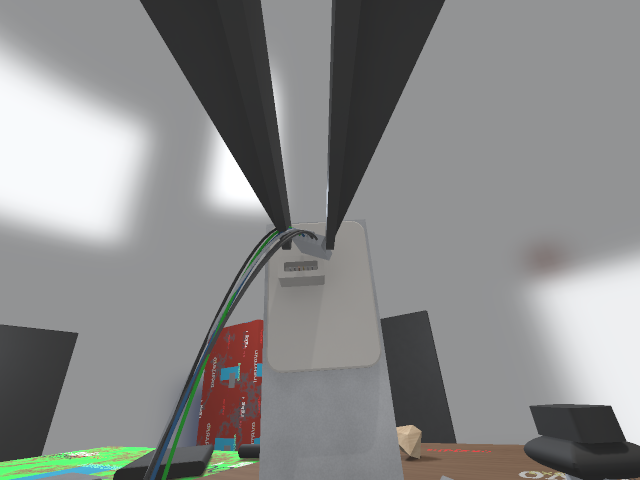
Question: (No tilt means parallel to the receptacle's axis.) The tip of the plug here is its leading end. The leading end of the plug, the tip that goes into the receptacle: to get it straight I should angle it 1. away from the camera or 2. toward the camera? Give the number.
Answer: 1
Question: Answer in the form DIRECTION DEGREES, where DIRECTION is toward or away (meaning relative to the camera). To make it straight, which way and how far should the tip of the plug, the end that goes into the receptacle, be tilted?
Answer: away 4.4
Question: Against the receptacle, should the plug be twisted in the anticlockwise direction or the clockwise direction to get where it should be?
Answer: anticlockwise
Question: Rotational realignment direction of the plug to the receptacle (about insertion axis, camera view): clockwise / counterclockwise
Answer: counterclockwise
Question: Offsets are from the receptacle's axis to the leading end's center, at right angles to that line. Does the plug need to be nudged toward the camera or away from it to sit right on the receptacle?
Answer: Toward it
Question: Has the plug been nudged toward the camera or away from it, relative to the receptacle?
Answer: Away from it
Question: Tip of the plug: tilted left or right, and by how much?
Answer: Right by 15.8°
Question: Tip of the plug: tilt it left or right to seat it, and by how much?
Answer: Left by 15.8°
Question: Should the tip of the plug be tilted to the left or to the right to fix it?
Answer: The tip should be tilted to the left.
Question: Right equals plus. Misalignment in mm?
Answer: 9.5 mm
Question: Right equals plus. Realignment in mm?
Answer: -9.5 mm
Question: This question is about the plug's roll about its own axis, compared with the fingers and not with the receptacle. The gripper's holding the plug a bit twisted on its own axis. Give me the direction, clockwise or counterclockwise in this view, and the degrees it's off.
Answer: Clockwise, 24.3°
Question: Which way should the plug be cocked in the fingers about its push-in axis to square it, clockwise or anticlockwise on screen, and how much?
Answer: anticlockwise, 24.3°
